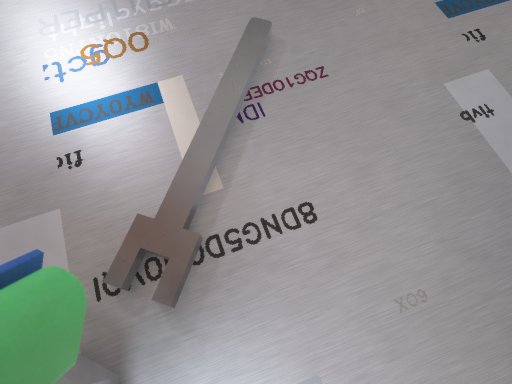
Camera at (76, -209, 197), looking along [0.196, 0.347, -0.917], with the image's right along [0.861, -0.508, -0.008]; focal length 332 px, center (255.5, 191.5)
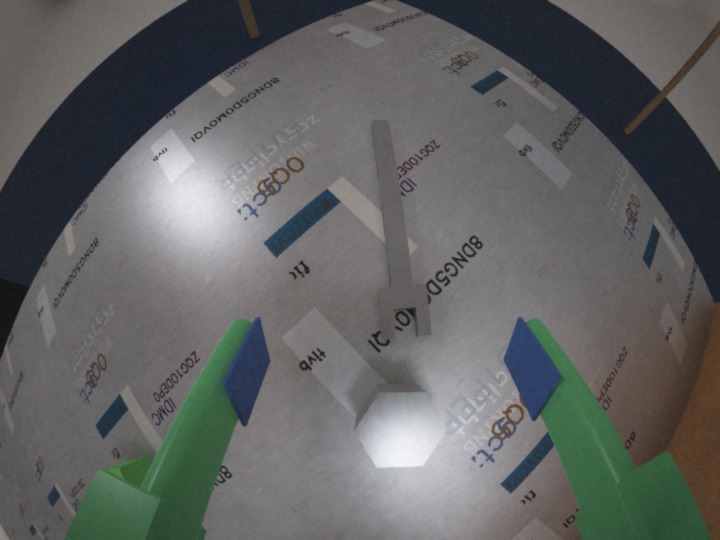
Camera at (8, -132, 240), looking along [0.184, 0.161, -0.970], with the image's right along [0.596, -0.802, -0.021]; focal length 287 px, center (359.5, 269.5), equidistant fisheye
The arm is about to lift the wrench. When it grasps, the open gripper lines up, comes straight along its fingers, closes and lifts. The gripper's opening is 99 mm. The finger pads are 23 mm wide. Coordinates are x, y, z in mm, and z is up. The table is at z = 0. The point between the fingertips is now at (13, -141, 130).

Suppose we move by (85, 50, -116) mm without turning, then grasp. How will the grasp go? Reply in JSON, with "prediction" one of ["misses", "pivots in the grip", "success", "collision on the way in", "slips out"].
{"prediction": "success"}

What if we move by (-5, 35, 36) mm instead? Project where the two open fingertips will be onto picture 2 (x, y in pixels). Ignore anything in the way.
(150, 277) and (470, 282)

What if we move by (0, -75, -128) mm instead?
(391, 394) and (501, 387)
